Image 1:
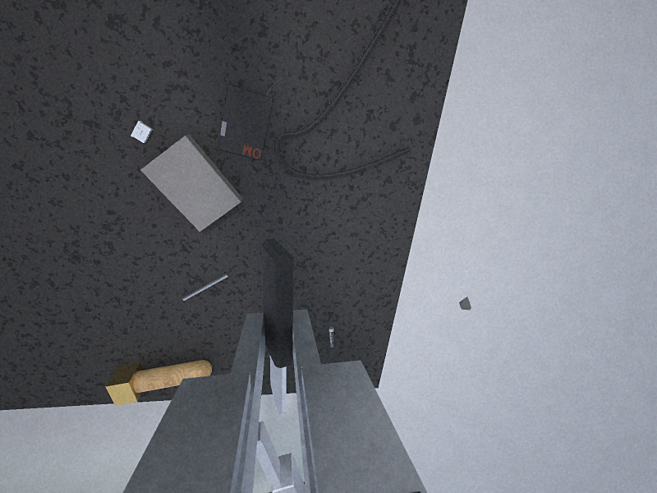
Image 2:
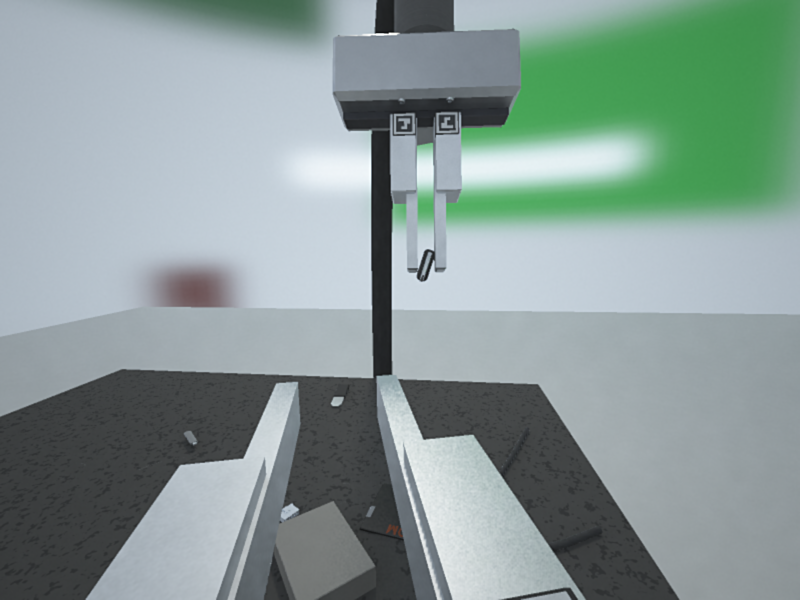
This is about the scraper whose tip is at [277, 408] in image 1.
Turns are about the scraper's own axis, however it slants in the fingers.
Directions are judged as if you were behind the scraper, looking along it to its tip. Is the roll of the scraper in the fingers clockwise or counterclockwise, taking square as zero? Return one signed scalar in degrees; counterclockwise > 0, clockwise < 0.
18

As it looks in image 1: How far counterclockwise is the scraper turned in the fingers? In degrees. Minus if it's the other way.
18

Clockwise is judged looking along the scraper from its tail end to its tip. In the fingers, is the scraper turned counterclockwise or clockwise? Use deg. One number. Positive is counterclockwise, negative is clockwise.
18

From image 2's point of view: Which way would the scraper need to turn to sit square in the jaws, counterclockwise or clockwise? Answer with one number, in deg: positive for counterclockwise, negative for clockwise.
18
